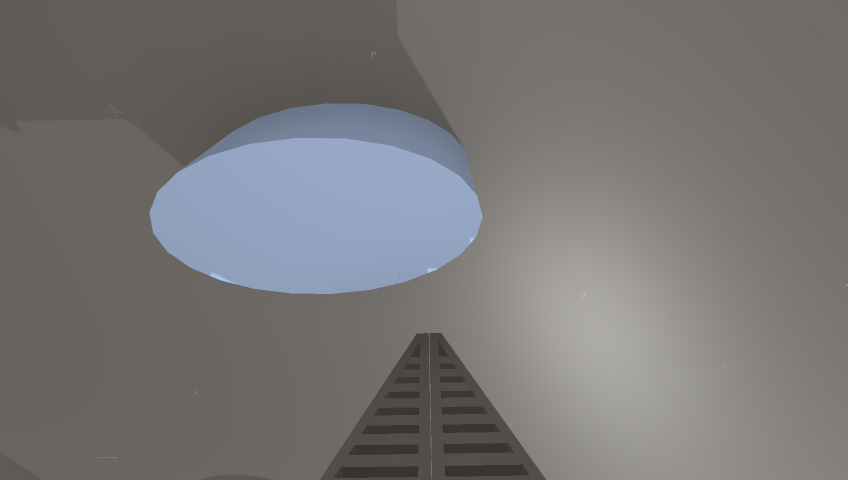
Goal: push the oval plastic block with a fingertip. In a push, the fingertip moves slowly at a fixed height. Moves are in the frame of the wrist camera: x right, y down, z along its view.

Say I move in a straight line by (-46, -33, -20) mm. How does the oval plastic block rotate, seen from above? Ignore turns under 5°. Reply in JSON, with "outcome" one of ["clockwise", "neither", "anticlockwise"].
{"outcome": "clockwise"}

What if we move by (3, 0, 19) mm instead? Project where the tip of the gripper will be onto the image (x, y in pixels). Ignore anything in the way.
(437, 327)

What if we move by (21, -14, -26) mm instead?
(510, 310)

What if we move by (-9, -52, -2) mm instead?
(402, 180)
